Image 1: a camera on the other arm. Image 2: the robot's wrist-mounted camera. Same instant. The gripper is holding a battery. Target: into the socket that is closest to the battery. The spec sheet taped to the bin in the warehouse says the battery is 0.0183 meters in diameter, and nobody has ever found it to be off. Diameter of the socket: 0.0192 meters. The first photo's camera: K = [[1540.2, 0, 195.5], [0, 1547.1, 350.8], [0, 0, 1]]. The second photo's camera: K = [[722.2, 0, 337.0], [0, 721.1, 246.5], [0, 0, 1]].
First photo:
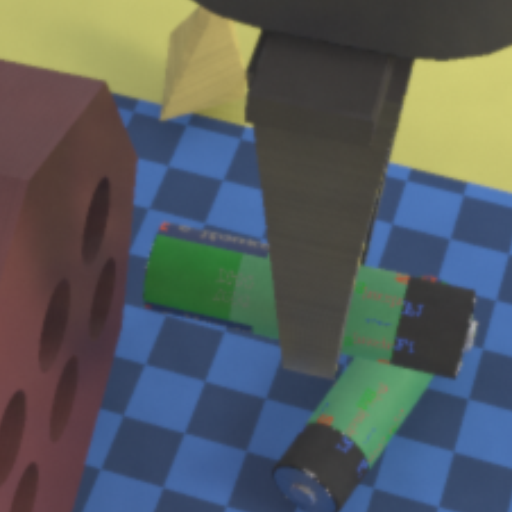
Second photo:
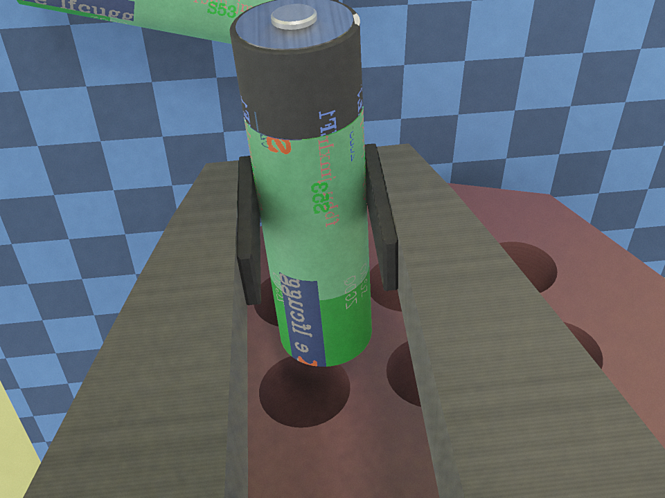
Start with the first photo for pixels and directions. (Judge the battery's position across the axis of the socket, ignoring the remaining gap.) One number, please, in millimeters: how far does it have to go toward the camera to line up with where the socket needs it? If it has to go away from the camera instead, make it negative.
-2 mm

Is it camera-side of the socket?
Yes.

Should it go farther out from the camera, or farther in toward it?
Farther out from the camera, 2 mm.

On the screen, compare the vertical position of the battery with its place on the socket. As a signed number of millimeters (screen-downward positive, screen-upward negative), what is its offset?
+6 mm

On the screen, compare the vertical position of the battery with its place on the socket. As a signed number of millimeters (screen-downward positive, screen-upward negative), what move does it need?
-6 mm

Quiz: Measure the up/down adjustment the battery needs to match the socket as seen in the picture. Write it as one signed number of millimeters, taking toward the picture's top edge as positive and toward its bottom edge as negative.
+6 mm
